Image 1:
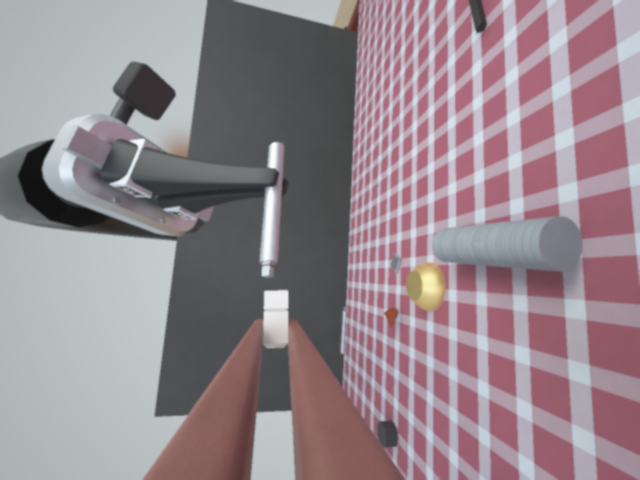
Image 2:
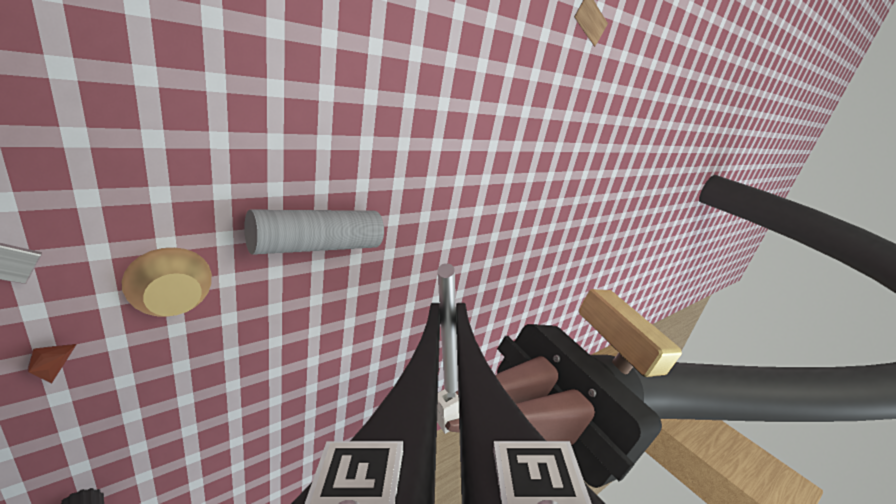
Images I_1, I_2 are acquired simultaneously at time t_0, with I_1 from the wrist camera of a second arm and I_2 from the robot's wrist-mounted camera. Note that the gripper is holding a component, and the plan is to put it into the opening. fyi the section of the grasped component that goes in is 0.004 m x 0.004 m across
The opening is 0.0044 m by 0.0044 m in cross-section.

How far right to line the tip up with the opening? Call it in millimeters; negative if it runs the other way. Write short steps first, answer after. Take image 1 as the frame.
Tip at (267, 276), opening at (276, 292)
Gap along the axis ≈ 8.0 mm
Pushed straight in, it lands at (267, 293)
Its miss has a component of 9.4 px left
Scale that way ≈ 2.16 px/mm
Offset = 9.4 / 2.16 = 4.4 mm
Answer: +4.4
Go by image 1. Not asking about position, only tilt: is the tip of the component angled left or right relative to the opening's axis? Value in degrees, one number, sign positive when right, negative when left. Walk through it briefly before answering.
Tip at (267, 276)
50 mm back along its center line: (273, 187)
If it were straight, that would be at (270, 187)
The difference has a component of 3.5 px right
At about 1.85 px/mm, that's 3.5 / 1.85 = 1.9 mm
Its back end leans asin(1.9 / 50) = 2° that way, so its tip points left
Answer: -2
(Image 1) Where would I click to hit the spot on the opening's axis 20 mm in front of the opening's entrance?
(277, 252)
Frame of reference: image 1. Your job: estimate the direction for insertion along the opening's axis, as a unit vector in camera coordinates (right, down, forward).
[0.04, 0.92, -0.38]
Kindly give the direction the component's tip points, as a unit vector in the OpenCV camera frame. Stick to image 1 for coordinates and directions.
[0.00, 0.92, -0.38]
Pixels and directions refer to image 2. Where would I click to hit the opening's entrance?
(447, 397)
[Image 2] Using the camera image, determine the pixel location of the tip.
(451, 394)
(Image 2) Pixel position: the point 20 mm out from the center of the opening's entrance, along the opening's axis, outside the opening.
(446, 373)
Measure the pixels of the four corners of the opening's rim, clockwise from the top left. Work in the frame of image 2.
(441, 396), (448, 392), (453, 398), (445, 402)
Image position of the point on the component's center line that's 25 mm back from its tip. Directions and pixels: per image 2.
(449, 360)
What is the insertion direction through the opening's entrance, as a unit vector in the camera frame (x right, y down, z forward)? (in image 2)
[0.01, 0.80, 0.60]
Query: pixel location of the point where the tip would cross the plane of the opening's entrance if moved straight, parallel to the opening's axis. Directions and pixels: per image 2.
(451, 403)
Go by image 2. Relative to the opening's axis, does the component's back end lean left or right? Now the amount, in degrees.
left, 1°
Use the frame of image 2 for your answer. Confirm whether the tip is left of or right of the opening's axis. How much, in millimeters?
right, 2.1 mm
